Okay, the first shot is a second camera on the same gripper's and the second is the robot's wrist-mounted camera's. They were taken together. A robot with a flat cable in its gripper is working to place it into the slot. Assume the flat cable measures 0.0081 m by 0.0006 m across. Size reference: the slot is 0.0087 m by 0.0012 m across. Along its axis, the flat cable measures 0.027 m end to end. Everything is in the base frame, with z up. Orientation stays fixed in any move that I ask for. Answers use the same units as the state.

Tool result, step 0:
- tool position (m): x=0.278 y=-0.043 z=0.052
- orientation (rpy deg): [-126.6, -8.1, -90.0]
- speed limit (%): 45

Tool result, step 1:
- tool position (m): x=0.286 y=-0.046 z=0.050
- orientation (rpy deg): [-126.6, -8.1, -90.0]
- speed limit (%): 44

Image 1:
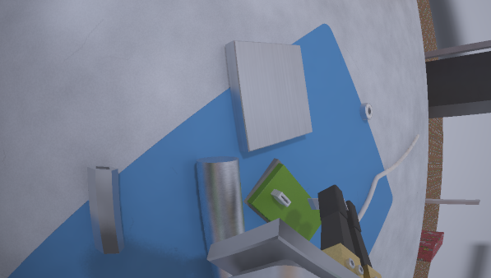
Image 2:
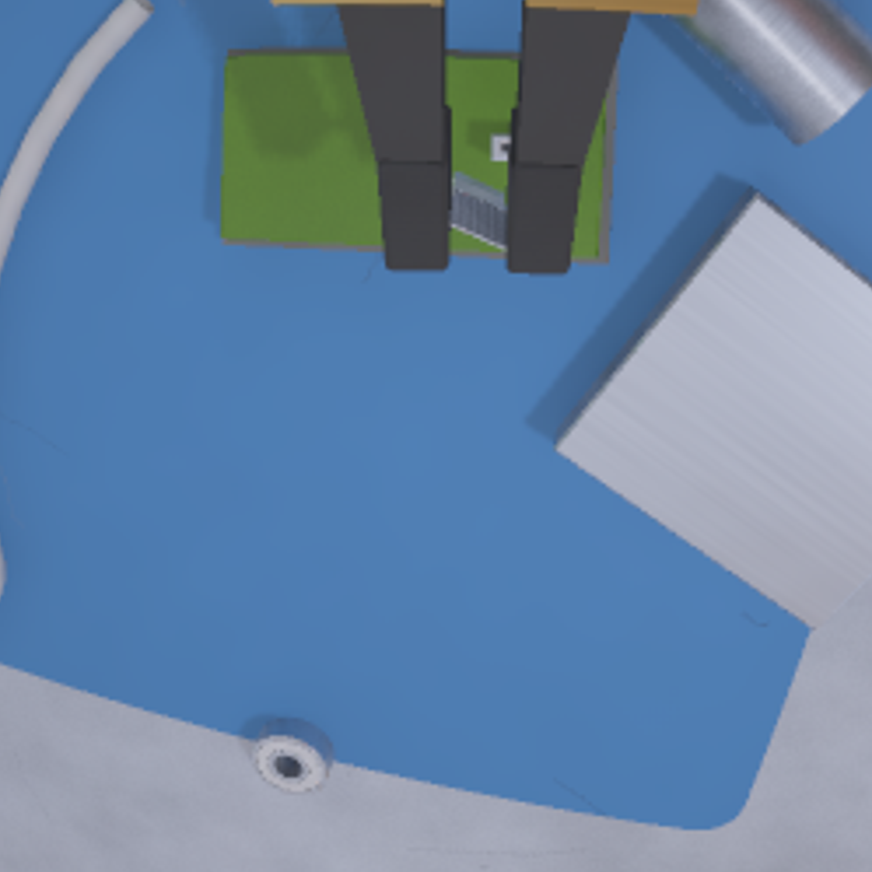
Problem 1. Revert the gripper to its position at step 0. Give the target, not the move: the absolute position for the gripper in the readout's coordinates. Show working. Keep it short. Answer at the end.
Now at x=0.286 y=-0.046 z=0.050
Move by x=-0.008 y=0.003 z=0.002
x: 0.286 - 0.008 = 0.278
y: -0.046 + 0.003 = -0.043
z: 0.050 + 0.002 = 0.052
Answer: x=0.278 y=-0.043 z=0.052

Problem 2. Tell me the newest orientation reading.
[-126.6, -8.1, -90.0]

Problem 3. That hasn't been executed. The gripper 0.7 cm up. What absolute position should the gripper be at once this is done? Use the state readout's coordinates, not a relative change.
x=0.286 y=-0.046 z=0.057
